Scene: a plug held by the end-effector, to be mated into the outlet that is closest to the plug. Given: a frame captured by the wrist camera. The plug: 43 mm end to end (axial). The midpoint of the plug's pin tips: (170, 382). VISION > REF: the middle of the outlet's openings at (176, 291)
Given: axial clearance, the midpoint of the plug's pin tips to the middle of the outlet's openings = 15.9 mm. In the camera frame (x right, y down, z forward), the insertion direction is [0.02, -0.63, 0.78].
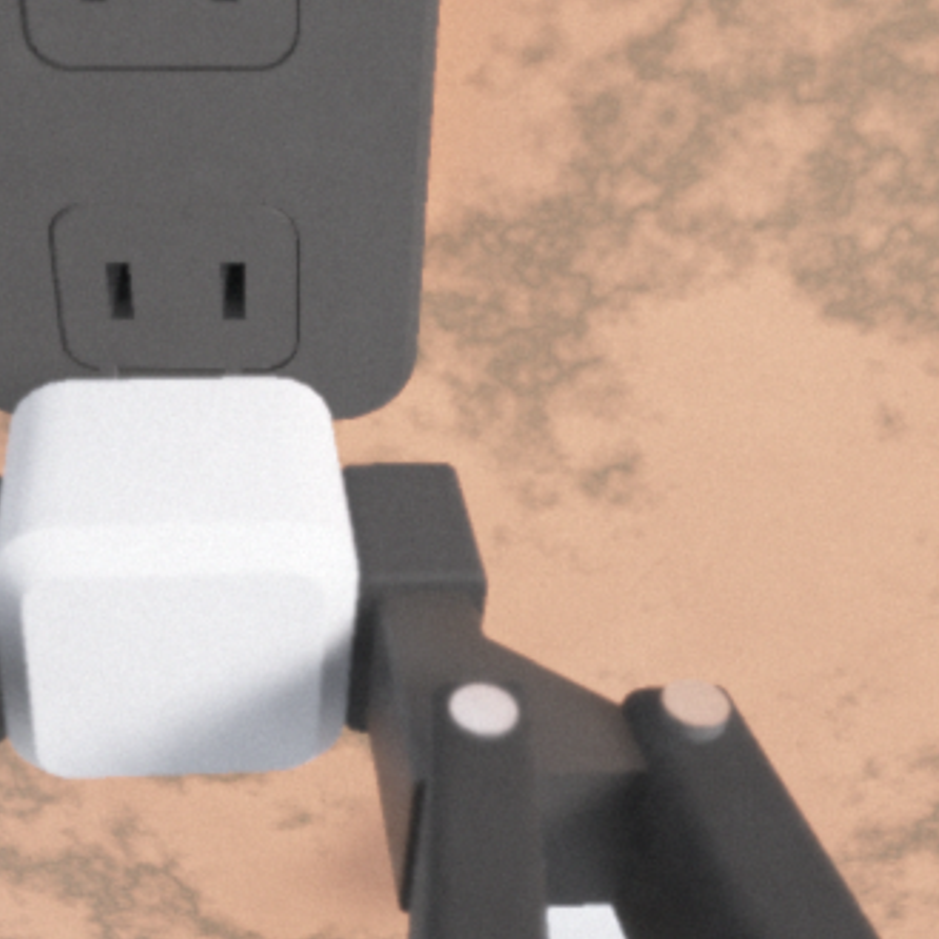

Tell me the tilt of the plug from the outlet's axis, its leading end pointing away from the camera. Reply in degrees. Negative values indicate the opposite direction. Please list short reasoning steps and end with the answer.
Leading end at (170, 382)
30 mm back along its center line: (174, 571)
If it were straight, that would be at (143, 583)
The difference has a component of 14.2 px closer to the camera
At about 8.31 px/mm, that's 14.2 / 8.31 = 1.7 mm
Its tail end leans asin(1.7 / 30) = 3° that way, so its leading end points farther from the camera
So: 3
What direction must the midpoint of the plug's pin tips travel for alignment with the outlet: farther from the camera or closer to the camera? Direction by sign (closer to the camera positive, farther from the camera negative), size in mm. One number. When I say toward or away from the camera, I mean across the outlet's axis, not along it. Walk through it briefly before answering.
Leading end at (170, 382), outlet at (176, 291)
Gap along the axis ≈ 15.9 mm
Pushed straight in, it lands at (181, 299)
Its miss has a component of 7.3 px farther from the camera
Scale that way ≈ 7.55 px/mm
Offset = 7.3 / 7.55 = 1.0 mm
So: 1.0
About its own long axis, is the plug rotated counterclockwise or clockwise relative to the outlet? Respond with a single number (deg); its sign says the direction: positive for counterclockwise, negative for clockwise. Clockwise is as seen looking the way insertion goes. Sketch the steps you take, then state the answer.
Across its leading end, its midline runs from (101, 383) to (239, 381)
Matched to the outlet, that would run from (101, 385) to (239, 379)
So it's rolled about 2° clockwise
So: -2
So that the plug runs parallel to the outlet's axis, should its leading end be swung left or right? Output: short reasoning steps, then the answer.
Leading end at (170, 382)
30 mm back along its center line: (174, 571)
If it were straight, that would be at (143, 583)
The difference has a component of 28.9 px right
At about 11.51 px/mm, that's 28.9 / 11.51 = 2.5 mm
Its tail end leans asin(2.5 / 30) = 5° that way, so its leading end points left
So: right
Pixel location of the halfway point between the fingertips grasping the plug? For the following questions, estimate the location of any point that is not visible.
(173, 544)
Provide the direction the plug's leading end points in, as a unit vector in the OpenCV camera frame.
[-0.07, -0.59, 0.80]
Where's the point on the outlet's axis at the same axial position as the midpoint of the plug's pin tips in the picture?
(164, 373)
